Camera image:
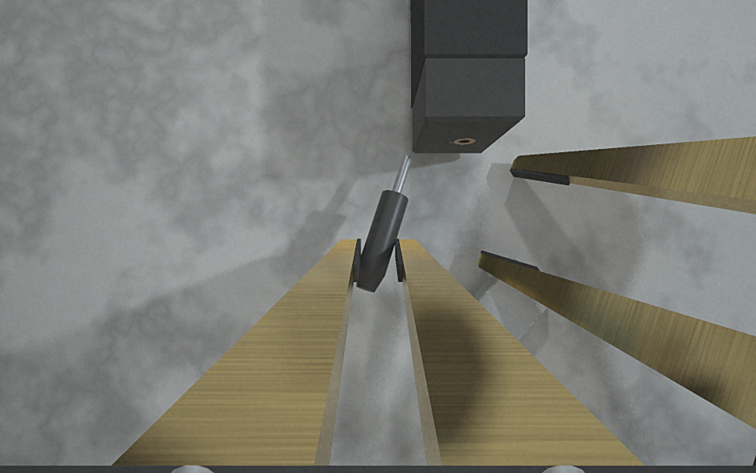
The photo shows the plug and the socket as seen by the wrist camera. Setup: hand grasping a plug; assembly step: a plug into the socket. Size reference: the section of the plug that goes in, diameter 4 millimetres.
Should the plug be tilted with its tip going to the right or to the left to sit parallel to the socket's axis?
left

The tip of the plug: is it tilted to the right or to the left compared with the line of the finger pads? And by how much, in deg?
right, 17 degrees

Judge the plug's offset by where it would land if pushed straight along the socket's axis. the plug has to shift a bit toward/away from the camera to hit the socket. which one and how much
toward, 4 mm

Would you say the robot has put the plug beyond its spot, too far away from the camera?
Yes

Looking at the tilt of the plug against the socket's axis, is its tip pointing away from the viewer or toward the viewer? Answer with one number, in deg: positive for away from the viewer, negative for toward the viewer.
17

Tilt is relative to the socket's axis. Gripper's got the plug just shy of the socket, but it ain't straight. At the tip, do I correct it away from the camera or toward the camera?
Toward
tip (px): (407, 156)
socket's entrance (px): (464, 141)
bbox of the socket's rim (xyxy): [458, 139, 470, 142]
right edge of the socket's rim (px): (470, 141)
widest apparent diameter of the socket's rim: 11 px
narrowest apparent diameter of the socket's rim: 3 px
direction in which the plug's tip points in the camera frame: [0.30, -0.92, 0.24]
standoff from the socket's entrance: 4 mm
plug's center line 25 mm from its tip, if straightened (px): (407, 218)
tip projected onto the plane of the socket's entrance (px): (407, 147)
